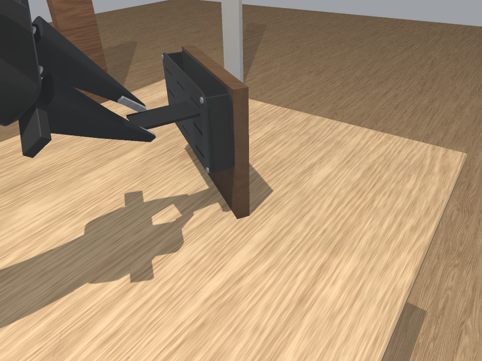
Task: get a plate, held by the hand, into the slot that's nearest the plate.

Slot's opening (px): (195, 103)
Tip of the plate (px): (193, 108)
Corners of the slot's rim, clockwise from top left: (190, 96), (200, 107), (200, 110), (191, 99)
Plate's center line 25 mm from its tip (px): (165, 115)
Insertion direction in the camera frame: [0.92, -0.23, 0.32]
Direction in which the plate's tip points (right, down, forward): [0.84, -0.31, 0.45]
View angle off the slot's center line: 76°
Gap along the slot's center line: 3.1 mm
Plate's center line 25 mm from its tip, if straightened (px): (164, 113)
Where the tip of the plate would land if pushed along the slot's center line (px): (196, 107)
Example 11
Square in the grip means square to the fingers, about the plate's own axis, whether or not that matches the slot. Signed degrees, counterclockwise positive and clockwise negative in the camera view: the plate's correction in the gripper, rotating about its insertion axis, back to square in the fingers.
-22°
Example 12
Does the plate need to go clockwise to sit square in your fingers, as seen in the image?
Yes
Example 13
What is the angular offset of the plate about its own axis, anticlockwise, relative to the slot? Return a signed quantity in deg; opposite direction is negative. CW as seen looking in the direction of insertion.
-4
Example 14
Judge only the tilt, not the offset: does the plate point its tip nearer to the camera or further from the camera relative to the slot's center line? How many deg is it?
9° further
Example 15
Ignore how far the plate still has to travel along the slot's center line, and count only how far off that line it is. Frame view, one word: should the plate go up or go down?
up
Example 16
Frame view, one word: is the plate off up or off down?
down
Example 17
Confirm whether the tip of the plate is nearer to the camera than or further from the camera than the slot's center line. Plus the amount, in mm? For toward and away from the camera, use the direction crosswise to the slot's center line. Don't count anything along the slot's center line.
Can't tell exactly from this view: somewhere between 10.0 mm nearer and 5.0 mm further. A closer look or another angle would help.
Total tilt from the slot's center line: 10°
